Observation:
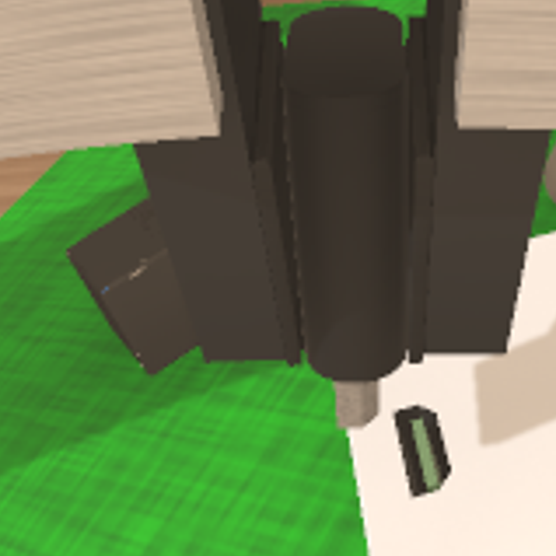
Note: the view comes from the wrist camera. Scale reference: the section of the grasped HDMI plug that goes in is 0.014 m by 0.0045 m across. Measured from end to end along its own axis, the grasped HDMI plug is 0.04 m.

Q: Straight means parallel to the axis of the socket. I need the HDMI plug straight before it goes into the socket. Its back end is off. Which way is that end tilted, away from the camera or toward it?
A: Toward the camera.

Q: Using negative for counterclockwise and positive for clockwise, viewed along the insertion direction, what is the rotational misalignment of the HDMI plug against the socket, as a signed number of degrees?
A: +8°

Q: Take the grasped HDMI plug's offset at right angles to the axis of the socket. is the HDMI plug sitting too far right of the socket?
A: no

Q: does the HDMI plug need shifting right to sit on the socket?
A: yes

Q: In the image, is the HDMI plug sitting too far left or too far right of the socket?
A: Left

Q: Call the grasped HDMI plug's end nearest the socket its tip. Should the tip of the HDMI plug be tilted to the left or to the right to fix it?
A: The tip should be tilted to the right.

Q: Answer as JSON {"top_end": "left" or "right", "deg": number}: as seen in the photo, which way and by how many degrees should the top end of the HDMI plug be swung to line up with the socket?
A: {"top_end": "left", "deg": 14}
